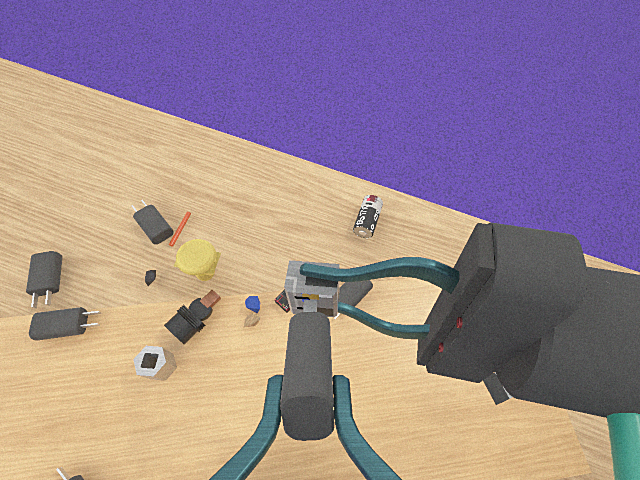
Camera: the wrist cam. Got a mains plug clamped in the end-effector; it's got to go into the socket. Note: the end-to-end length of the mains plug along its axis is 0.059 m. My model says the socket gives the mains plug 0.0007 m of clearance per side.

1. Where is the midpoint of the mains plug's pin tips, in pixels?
(311, 310)

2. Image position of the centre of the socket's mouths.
(303, 303)

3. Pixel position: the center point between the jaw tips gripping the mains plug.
(309, 377)

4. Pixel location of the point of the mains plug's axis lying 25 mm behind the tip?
(310, 347)

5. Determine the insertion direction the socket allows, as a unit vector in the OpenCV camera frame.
[0.10, -0.81, 0.58]

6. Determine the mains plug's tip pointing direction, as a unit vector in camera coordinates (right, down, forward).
[-0.02, -0.47, 0.88]

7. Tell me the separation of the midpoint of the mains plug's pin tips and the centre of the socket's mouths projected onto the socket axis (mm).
3.5

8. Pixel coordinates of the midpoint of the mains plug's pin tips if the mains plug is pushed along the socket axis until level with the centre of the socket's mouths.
(312, 304)

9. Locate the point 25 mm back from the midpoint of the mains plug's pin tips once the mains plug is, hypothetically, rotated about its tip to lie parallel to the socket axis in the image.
(304, 360)

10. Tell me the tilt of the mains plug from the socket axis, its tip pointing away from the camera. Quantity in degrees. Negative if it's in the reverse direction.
27.2

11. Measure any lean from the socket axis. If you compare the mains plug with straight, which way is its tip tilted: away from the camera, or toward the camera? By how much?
Away from the camera, 27.2 degrees

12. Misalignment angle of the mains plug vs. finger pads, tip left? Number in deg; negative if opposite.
0.0

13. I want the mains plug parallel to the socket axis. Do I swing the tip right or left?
right

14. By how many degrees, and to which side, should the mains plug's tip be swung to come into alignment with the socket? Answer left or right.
3.5 degrees, right
